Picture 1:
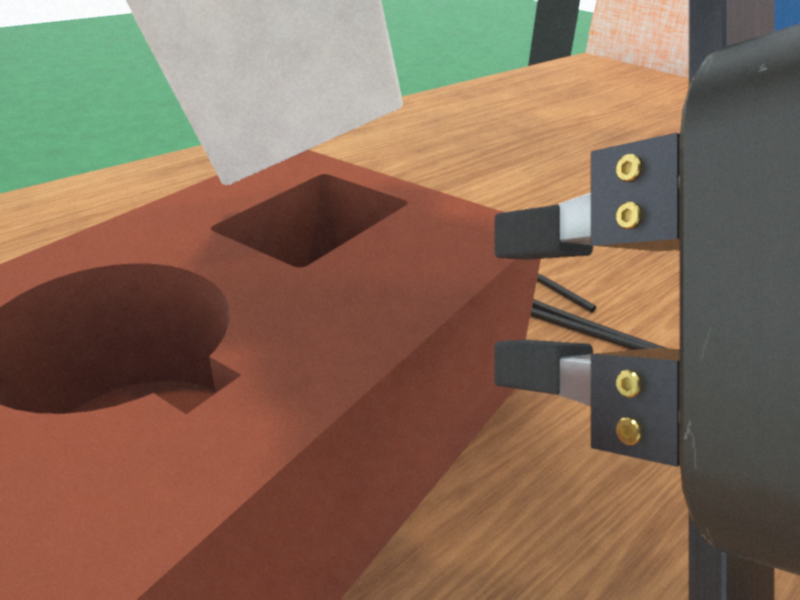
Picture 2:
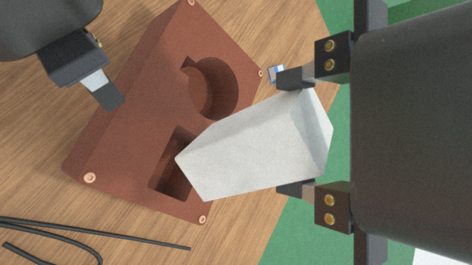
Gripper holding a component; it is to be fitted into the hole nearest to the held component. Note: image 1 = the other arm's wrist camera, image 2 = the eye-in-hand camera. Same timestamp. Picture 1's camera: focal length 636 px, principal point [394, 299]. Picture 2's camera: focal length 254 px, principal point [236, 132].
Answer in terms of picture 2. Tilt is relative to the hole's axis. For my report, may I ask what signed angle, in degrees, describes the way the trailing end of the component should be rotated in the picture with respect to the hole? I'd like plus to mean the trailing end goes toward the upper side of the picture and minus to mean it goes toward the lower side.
-20°
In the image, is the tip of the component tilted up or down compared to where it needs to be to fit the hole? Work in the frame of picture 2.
down
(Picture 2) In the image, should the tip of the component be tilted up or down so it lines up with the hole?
up
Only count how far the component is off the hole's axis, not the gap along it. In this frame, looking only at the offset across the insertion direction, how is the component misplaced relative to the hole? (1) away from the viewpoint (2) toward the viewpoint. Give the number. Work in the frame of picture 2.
1
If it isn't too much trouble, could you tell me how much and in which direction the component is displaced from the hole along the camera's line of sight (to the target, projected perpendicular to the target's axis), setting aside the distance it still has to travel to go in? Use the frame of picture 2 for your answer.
1.1 mm away from the camera
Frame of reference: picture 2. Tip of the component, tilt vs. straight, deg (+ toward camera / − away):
7°
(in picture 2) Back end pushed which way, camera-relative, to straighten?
Toward the camera.
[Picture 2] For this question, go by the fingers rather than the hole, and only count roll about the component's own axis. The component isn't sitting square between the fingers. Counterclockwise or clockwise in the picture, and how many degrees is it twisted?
Counterclockwise, 29°
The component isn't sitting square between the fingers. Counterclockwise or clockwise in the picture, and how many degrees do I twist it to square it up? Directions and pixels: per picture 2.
Clockwise, 29°
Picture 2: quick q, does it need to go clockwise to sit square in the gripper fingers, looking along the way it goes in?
yes
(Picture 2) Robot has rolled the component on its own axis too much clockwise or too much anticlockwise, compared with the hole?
clockwise
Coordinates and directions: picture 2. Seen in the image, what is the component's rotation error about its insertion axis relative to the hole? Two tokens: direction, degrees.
clockwise 31
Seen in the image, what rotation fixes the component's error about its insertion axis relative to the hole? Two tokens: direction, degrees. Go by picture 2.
anticlockwise 31
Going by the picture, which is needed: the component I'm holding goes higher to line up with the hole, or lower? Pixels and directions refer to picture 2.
lower
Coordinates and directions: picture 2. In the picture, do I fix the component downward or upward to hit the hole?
Fix it downward in the picture.
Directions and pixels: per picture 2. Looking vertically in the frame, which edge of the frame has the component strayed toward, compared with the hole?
The top edge
